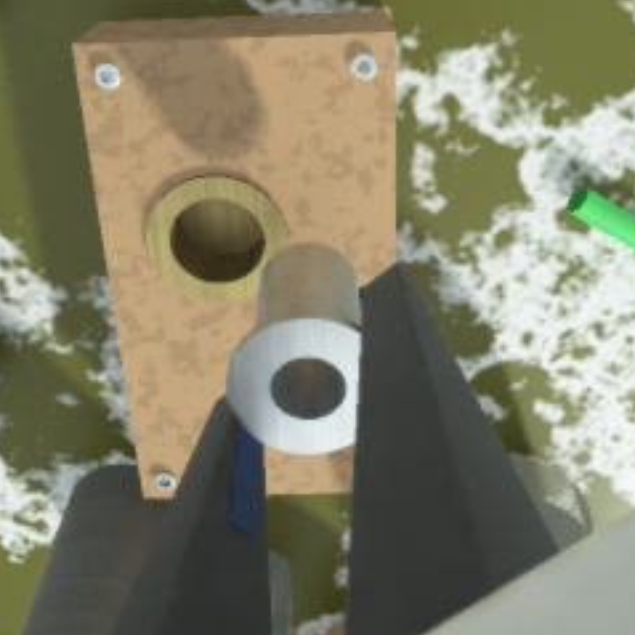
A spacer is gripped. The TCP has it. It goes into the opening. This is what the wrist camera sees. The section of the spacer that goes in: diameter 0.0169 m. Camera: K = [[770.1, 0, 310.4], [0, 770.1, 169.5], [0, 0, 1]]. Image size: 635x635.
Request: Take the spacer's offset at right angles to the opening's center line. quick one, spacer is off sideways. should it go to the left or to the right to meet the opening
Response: to the left
